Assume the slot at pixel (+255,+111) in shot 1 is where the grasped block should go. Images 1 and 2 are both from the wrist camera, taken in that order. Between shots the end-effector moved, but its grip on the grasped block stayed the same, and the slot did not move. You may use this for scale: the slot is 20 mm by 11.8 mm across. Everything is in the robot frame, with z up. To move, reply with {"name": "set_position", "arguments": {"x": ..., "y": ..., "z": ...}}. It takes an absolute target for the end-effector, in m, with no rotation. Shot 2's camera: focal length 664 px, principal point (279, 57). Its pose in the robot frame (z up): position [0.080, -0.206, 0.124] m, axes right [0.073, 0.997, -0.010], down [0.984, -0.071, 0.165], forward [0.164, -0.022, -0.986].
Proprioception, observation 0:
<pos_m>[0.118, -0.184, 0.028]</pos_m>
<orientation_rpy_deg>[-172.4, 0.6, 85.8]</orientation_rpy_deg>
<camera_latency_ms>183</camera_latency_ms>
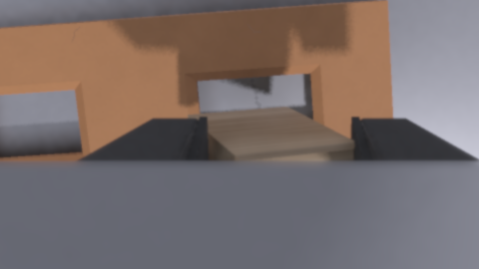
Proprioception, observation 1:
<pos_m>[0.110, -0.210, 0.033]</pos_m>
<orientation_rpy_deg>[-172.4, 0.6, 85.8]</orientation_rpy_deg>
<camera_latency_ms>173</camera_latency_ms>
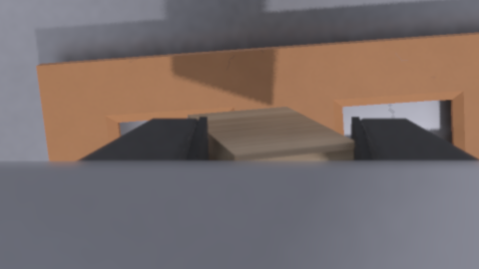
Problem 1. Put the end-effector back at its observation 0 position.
{"name": "set_position", "arguments": {"x": 0.118, "y": -0.184, "z": 0.028}}

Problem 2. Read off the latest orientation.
[-172.4, 0.6, 85.8]

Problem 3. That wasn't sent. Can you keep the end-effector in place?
{"name": "set_position", "arguments": {"x": 0.110, "y": -0.210, "z": 0.033}}
